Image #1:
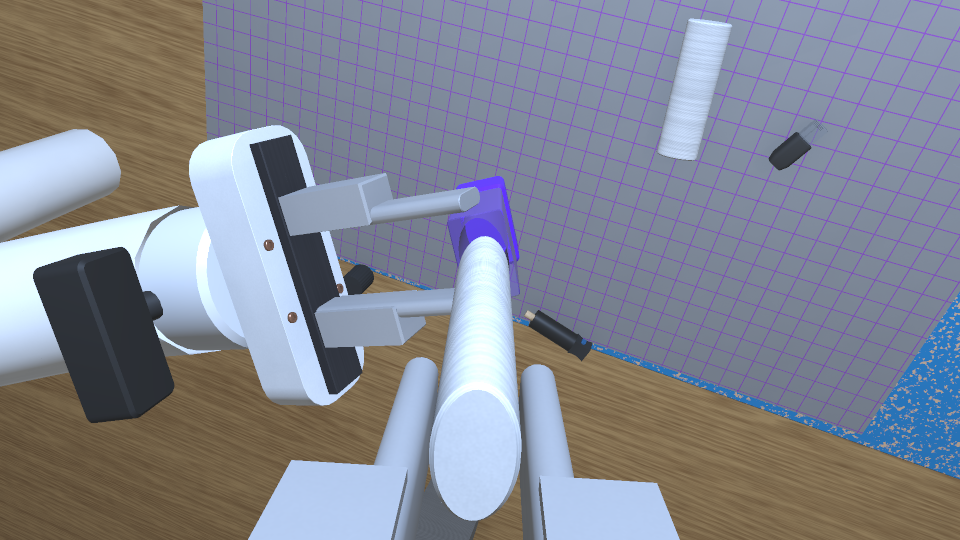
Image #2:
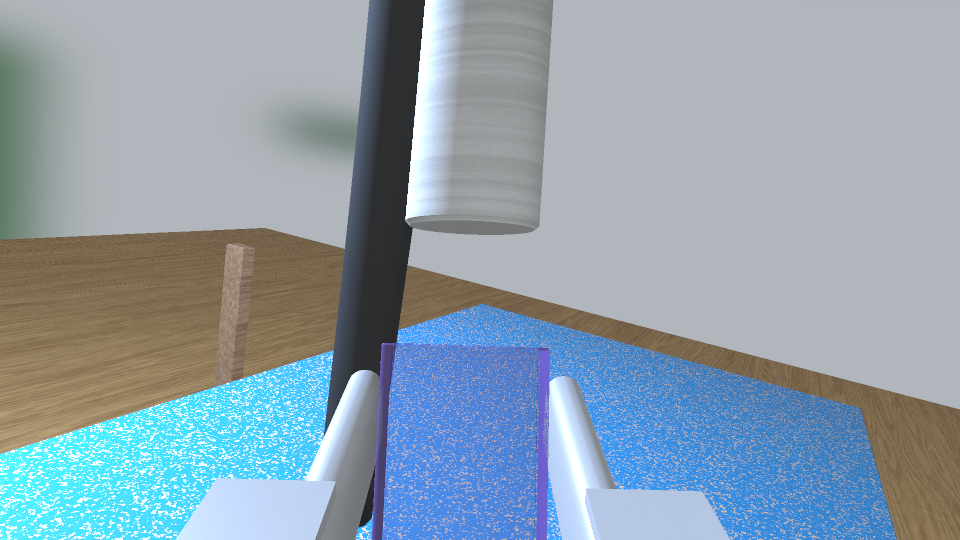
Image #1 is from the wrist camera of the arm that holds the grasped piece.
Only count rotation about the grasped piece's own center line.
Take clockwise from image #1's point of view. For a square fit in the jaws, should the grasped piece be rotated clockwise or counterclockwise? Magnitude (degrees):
0°
